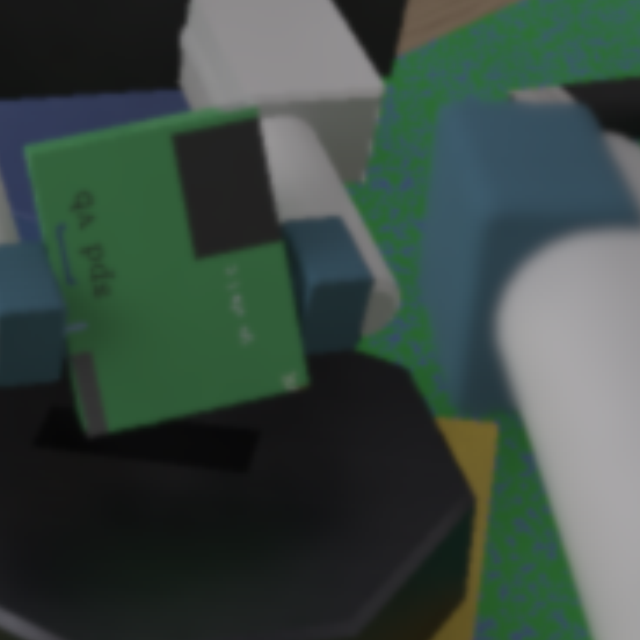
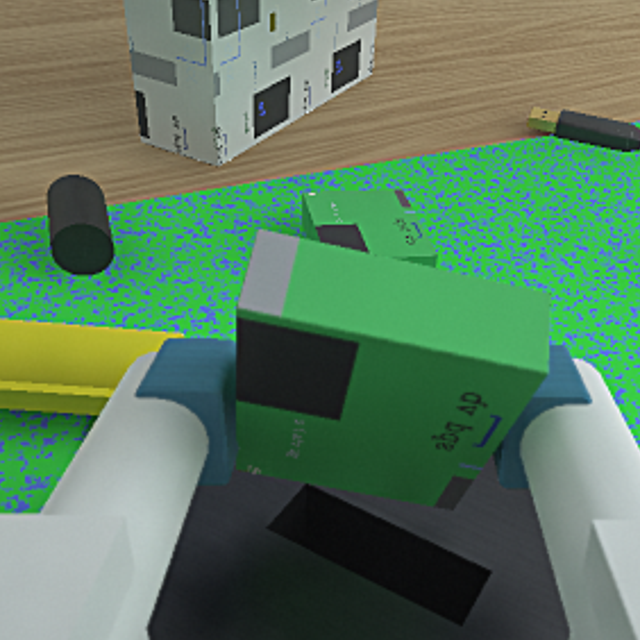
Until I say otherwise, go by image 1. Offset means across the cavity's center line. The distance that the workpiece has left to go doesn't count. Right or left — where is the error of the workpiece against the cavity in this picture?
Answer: Right

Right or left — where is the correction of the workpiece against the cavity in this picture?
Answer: Left

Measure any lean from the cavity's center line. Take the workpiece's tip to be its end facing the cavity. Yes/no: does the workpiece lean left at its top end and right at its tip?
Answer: yes

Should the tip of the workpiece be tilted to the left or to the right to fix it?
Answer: The tip should be tilted to the left.

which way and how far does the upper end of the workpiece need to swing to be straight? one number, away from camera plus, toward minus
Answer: -19°

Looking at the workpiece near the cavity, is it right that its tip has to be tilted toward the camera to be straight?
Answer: No

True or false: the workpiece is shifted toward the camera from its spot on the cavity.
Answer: True

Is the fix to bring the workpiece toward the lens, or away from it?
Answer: Away from the lens, 6.5 mm.

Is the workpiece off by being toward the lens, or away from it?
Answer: Toward the lens, 6.5 mm.
